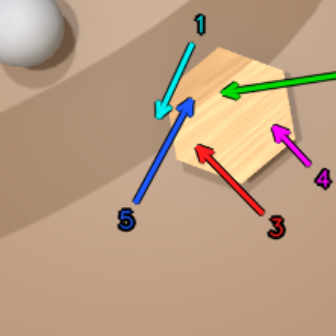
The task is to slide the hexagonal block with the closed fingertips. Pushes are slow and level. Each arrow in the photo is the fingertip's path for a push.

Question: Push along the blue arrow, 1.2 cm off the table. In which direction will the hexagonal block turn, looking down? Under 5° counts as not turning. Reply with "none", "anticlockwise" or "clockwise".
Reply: clockwise
